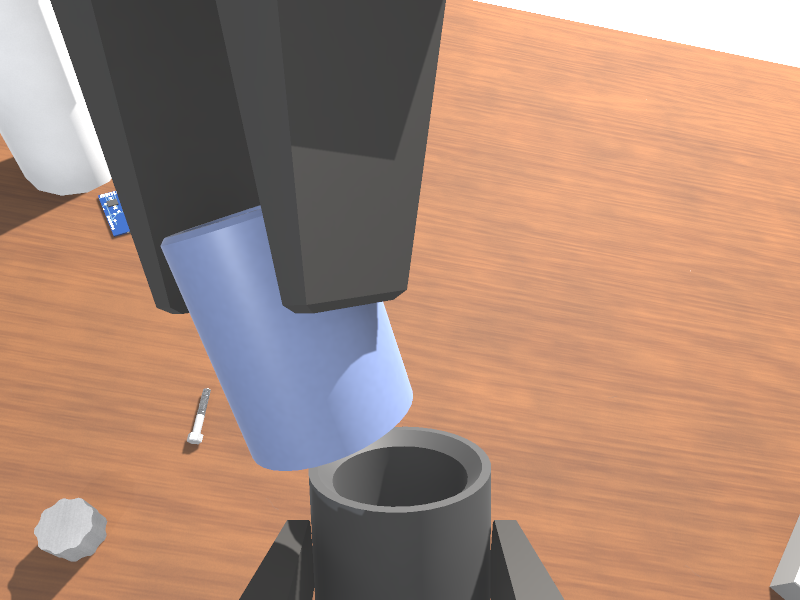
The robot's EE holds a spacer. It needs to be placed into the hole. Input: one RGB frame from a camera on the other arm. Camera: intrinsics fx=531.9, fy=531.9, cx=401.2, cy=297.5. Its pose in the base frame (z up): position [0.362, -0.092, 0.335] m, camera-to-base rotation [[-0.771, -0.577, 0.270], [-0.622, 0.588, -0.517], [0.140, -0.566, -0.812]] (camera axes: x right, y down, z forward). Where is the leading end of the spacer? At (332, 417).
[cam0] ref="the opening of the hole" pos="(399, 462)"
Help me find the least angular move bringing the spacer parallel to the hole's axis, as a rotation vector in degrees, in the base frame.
[11, -6, -12]

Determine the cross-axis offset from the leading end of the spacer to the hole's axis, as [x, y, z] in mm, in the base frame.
[0.2, -14.0, -10.1]

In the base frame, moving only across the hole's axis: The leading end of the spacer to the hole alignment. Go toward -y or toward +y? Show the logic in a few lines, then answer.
Move to the right ≈ 8.3 mm, along [-0.73, -0.67, 0.10]
Move away from the viewer ≈ 15.2 mm, along [0.41, -0.56, -0.72]
y: 8.3 × -0.67 + 15.2 × -0.56 = -14.1 mm
Answer: -y

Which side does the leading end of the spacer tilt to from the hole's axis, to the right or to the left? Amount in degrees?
right, 16°

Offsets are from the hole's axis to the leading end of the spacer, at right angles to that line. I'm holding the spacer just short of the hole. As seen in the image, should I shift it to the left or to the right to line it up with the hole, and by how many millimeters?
To the right, 8.3 mm

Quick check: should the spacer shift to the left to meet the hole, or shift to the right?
It should shift to the right.

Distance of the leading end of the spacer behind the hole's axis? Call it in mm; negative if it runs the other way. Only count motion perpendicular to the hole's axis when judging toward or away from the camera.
-15.2

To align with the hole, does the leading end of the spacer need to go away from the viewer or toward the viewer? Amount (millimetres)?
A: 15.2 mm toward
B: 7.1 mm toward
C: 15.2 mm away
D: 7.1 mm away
C

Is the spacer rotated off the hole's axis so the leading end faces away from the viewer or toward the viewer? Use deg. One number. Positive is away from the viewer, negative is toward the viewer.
+5

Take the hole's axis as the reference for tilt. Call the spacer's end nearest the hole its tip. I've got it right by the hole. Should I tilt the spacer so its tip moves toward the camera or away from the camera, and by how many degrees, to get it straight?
Tip toward the camera, 5°

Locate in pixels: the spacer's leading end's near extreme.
(330, 462)

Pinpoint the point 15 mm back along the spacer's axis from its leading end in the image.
(285, 294)

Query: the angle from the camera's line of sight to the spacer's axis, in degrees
66°

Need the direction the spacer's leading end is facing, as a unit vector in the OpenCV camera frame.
[0.29, 0.92, 0.26]

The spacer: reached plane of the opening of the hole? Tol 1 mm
no

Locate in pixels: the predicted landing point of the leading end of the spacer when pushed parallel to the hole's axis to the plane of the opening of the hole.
(337, 526)
